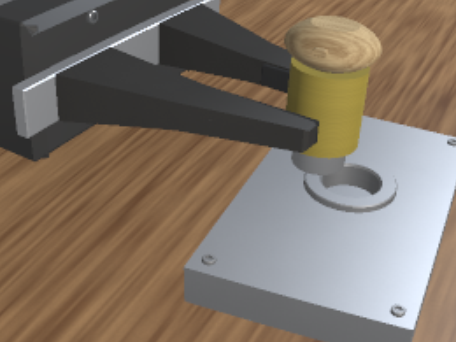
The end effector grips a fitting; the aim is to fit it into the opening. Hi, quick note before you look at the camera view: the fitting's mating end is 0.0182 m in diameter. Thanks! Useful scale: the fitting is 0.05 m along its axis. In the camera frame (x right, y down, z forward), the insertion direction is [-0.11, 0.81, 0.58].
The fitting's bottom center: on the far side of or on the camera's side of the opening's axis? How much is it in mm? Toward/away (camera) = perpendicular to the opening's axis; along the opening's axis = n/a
far side, 5 mm
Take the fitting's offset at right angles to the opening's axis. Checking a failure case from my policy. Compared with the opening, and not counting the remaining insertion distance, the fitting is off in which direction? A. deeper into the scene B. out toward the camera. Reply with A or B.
A
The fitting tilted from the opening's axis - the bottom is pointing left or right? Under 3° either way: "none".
none
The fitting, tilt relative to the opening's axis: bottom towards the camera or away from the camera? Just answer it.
towards
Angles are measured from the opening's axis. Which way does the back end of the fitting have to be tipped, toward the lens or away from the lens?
Toward the lens
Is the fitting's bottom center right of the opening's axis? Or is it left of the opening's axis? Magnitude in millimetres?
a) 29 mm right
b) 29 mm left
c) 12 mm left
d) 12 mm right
c
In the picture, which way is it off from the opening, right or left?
left
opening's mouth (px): (351, 179)
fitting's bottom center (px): (317, 162)
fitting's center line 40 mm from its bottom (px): (332, 52)
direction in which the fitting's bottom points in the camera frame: [-0.13, 0.83, 0.55]
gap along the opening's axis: 3 mm
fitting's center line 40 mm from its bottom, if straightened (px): (329, 53)
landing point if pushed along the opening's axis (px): (317, 168)
